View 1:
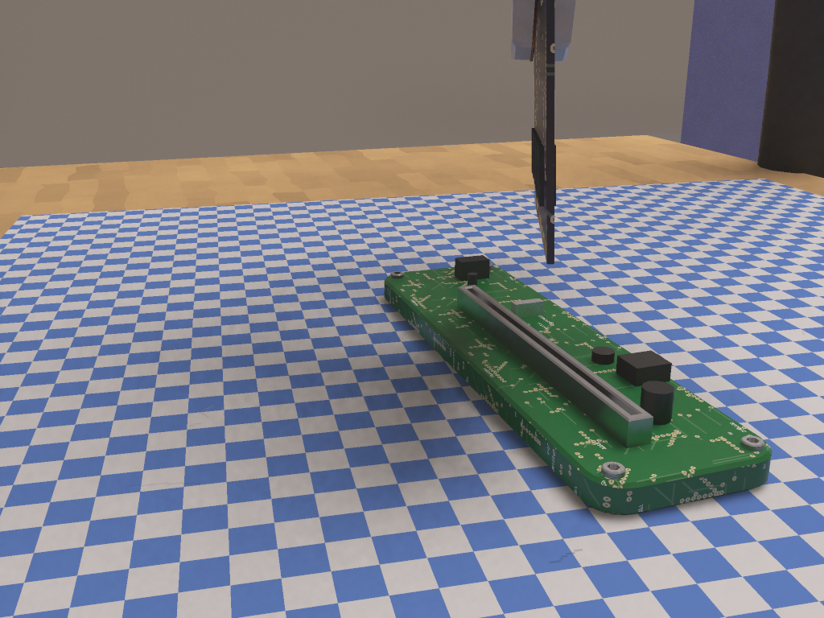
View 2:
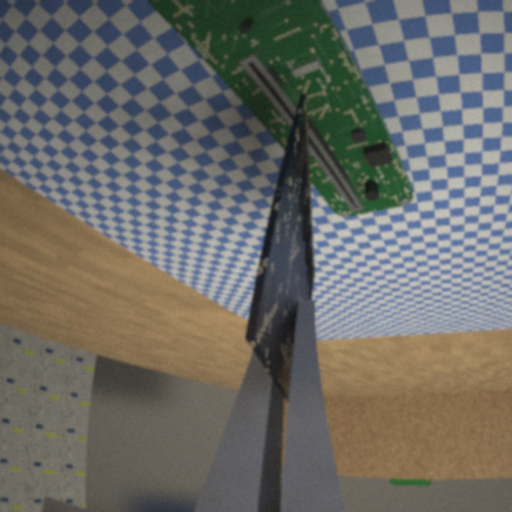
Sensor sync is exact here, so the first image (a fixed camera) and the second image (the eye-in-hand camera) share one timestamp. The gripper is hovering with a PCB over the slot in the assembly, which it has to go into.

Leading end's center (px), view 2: [309, 205]
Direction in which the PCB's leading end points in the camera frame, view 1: [0.04, 0.97, 0.25]
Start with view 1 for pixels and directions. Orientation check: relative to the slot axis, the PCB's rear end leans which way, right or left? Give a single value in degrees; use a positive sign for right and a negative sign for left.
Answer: -3
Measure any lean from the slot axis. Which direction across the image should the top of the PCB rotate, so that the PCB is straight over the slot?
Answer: Right
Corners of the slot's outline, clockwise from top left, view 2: [250, 68], [255, 66], [356, 206], [353, 207]
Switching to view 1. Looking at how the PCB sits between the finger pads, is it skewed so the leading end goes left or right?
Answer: Right
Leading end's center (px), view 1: [542, 226]
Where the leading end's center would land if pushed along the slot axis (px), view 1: [537, 338]
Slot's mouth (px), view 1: [537, 338]
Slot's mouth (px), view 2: [314, 147]
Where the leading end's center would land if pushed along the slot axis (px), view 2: [314, 147]
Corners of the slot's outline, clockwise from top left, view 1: [468, 289], [474, 288], [634, 408], [626, 410]
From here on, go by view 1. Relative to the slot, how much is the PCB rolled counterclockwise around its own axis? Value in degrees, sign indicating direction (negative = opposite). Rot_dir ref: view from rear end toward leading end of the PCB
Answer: -25
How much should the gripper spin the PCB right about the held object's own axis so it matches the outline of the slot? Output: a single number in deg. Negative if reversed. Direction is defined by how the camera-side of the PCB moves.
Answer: 25
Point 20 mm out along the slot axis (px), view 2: [311, 182]
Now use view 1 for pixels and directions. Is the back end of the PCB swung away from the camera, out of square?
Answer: Yes
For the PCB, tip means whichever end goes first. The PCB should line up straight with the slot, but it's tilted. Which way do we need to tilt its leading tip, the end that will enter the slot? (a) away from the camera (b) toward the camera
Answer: a
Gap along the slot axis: 31.3 mm
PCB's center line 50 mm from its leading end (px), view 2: [292, 331]
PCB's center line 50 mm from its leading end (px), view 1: [542, 25]
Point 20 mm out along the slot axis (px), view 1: [540, 268]
